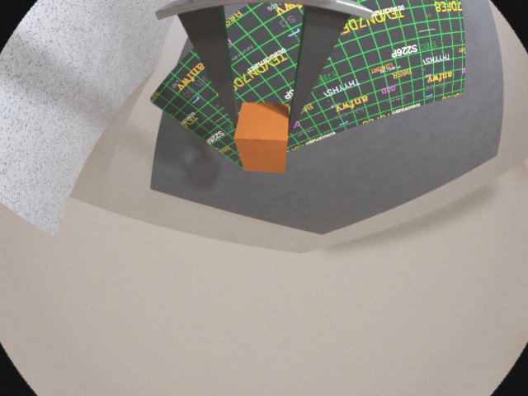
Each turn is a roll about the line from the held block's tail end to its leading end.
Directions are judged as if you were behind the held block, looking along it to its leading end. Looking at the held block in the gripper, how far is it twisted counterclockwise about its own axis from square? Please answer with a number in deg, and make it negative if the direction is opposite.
-6
